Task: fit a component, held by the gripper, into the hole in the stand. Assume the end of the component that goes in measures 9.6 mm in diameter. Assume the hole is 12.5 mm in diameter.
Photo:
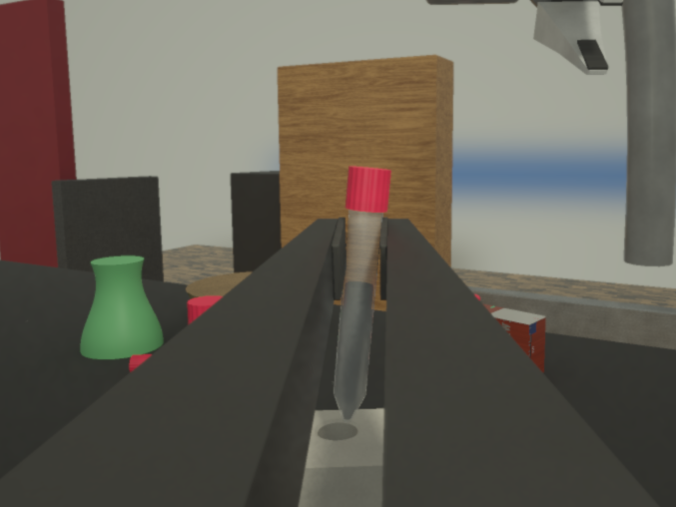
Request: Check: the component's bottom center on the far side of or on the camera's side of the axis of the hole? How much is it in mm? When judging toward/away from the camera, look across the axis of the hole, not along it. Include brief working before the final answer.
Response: Bottom at x=347, y=420, hole at x=337, y=429
Gap along the axis ≈ 6.5 mm
Pushed straight in, it lands at x=347, y=441
Its miss has a component of 12.9 px towards the camera
Scale that way ≈ 1.58 px/mm
Offset = 12.9 / 1.58 = 8.2 mm
=> Camera's side, 8.2 mm
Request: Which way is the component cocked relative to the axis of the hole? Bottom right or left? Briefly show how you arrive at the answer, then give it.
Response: Bottom at x=347, y=420
50 mm back along its center line: x=362, y=255
If it were straight, that would be at x=345, y=254
The difference has a component of 16.8 px right
At about 3.52 px/mm, that's 16.8 / 3.52 = 4.8 mm
Its upper end leans asin(4.8 / 50) = 6° that way, so its bottom points left
=> Left
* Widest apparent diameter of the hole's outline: 40 px
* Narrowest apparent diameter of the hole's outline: 19 px
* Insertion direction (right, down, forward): [0.00, 0.99, 0.13]
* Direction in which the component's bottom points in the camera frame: [-0.10, 0.99, 0.13]
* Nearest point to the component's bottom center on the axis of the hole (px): x=337, y=409
